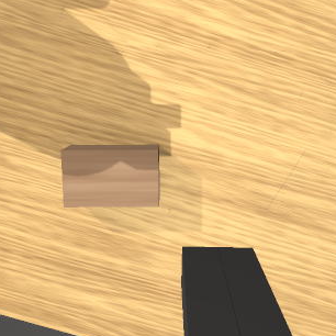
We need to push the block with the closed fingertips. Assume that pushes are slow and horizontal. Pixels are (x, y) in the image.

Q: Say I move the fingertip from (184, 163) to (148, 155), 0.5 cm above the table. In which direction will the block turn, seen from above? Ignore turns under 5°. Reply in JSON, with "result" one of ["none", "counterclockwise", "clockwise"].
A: {"result": "counterclockwise"}
